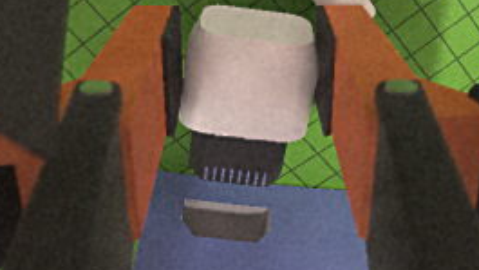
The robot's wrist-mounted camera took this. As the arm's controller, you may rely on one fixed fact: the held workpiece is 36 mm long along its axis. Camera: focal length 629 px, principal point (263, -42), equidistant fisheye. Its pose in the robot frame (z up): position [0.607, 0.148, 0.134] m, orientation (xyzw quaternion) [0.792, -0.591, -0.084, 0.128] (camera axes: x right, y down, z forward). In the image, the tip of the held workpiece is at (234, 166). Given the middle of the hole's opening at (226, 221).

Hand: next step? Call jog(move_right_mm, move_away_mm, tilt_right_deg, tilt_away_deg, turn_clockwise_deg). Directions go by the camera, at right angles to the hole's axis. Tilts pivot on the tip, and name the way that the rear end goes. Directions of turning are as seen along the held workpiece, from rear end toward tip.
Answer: jog(0.1, 0.0, 0, 0, 0)
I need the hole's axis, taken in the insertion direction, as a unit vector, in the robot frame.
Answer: [-0.99, -0.14, 0.00]
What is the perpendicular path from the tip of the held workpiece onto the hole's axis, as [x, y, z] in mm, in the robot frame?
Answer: [0.0, -0.1, 0.0]
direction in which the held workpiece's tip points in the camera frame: [-0.15, 0.94, 0.29]
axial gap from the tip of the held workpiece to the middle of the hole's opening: 17 mm
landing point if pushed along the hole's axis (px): (226, 221)
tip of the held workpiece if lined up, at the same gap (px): (234, 166)
